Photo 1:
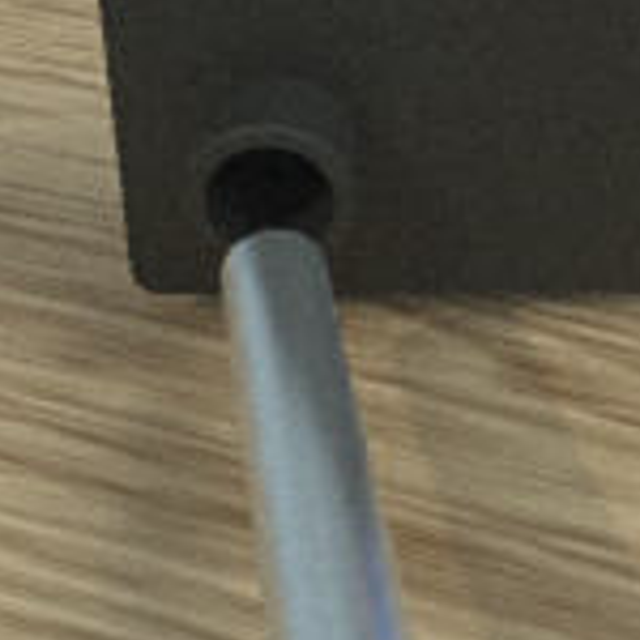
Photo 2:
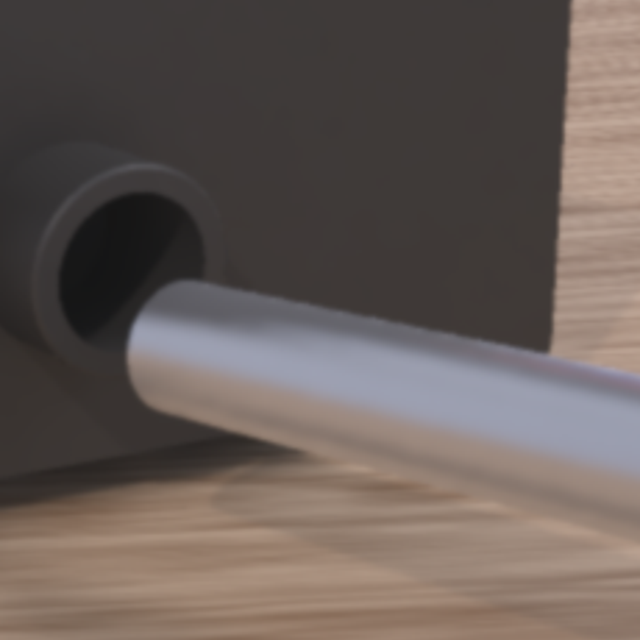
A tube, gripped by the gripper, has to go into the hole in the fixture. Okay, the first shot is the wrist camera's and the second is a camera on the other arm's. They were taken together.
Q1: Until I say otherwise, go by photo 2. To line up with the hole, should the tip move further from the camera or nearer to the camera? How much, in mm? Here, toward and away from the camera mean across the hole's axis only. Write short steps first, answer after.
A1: Photo 2: tip at (179, 346), hole at (132, 273)
Photo 1: tip at (273, 274), hole at (269, 201)
Let g be the gap along the axis, d the offset away from photo 2's camera, and s the offset downward in photo 2
s ≈ 4.9 mm
In photo 2 it looks 7.4 mm out along the axis: 0.56 g + 0.83 d - 0.01 s = 7.4
In photo 1 it looks 2.1 mm across the axis (right is positive): 0.95 d - 0.31 s = 2.1
Solving: g = 7.7 mm, d = 3.8 mm
=> 3.8 mm nearer
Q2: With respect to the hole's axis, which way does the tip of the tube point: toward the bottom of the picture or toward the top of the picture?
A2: Down
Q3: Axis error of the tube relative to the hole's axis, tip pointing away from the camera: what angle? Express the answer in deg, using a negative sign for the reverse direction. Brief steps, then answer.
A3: If it were straight, the tube would be seen about 36° from end-on
It's seen about 45° from end-on
Its back end leans 45 - 36 = 9° further from the camera, so its tip points nearer to the camera
=> -9
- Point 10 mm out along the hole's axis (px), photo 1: (262, 246)
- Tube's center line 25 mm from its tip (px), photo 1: (295, 394)
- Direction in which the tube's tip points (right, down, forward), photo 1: [-0.21, -0.40, 0.89]
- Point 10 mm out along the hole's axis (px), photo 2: (183, 295)
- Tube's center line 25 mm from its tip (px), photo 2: (366, 392)
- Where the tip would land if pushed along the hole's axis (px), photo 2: (139, 328)
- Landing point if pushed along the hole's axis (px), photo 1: (279, 239)
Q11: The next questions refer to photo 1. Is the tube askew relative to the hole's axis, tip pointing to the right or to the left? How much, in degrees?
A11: 11 degrees left
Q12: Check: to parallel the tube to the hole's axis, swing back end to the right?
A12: No
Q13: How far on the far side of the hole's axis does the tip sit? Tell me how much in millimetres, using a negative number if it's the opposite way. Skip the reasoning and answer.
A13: 5.9
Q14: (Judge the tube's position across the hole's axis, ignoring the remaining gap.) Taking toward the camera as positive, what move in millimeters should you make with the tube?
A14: 5.9 mm
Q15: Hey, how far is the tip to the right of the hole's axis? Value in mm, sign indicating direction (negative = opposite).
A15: 2.1
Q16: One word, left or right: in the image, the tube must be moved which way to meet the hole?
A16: left
